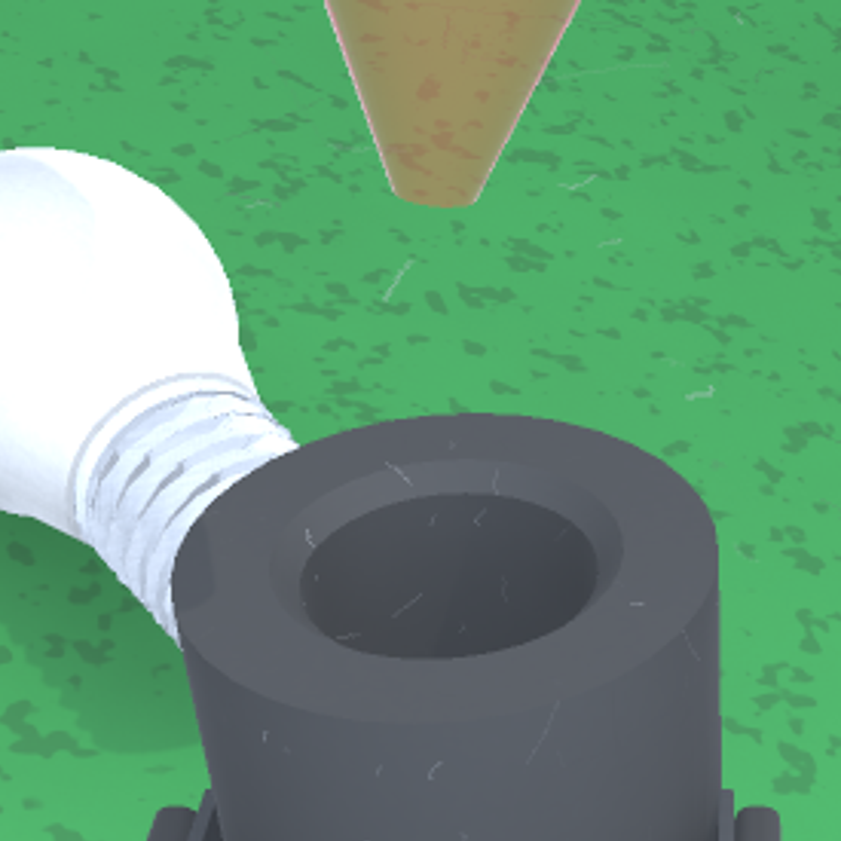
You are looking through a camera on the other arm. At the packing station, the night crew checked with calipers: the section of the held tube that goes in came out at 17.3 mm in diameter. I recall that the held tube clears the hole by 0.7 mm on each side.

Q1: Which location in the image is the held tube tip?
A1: (434, 194)
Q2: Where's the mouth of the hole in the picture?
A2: (447, 552)
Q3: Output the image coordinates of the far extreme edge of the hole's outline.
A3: (439, 473)
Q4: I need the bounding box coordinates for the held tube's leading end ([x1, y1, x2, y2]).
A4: [392, 181, 476, 207]
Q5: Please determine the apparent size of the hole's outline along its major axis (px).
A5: 302 px
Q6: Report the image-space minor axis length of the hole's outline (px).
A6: 168 px
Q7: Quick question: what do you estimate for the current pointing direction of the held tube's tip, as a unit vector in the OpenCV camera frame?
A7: [-0.14, 0.85, 0.50]
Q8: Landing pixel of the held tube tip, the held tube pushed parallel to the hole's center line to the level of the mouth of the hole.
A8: (477, 612)
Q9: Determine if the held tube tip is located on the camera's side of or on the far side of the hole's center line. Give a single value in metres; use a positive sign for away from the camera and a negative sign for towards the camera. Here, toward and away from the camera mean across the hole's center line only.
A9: -0.007
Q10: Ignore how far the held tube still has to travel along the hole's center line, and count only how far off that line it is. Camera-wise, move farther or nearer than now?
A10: Farther
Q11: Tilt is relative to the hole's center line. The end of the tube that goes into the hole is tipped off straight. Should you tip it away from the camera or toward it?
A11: away
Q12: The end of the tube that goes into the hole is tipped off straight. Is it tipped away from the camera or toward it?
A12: toward
